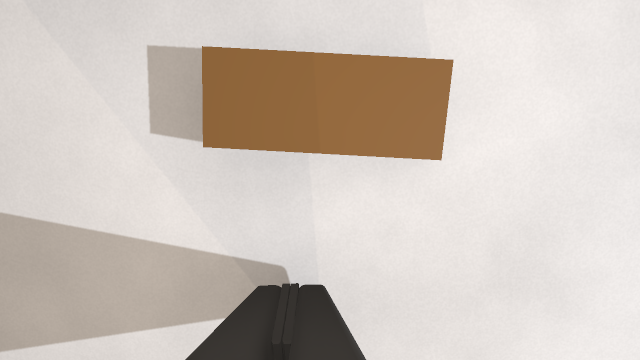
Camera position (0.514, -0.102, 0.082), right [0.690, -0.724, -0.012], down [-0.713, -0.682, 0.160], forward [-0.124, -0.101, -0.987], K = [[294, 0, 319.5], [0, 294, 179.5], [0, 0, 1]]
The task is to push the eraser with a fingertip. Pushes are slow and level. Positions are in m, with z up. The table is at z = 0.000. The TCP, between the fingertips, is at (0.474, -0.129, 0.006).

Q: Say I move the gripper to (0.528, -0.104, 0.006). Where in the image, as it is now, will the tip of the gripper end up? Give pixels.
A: (366, 96)

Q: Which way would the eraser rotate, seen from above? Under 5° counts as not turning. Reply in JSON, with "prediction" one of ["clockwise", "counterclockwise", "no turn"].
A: {"prediction": "counterclockwise"}
